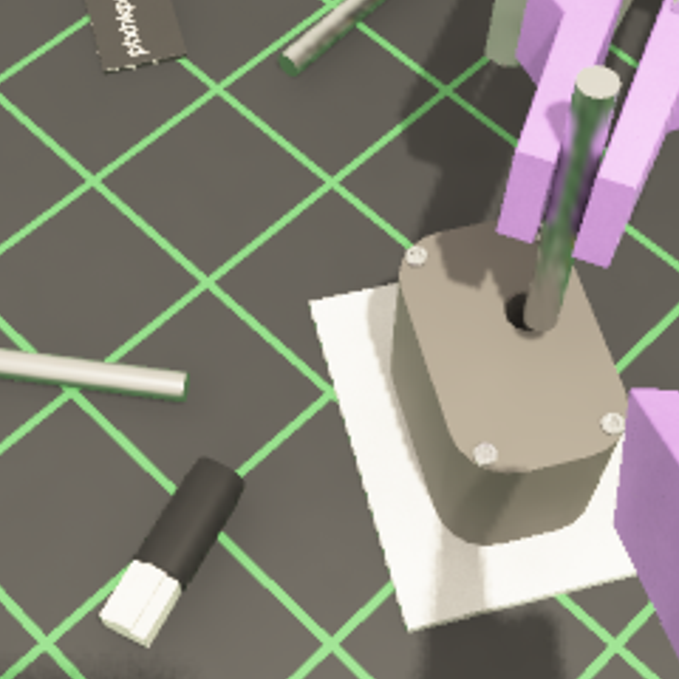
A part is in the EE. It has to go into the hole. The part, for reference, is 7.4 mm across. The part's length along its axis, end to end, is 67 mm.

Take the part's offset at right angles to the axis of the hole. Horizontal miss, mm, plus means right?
3.0 mm
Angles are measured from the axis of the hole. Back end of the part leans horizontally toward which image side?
Left
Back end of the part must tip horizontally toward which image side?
Right
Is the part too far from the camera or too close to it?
Too close to the camera, by 5.8 mm.
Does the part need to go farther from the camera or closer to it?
Farther from the camera, by 5.8 mm.
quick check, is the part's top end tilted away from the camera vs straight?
yes
